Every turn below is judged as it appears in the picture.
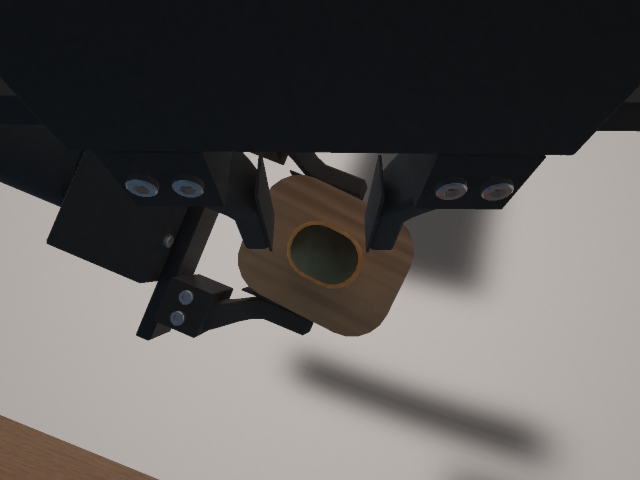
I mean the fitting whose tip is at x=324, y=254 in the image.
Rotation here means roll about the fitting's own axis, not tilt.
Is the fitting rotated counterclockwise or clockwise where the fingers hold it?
Clockwise
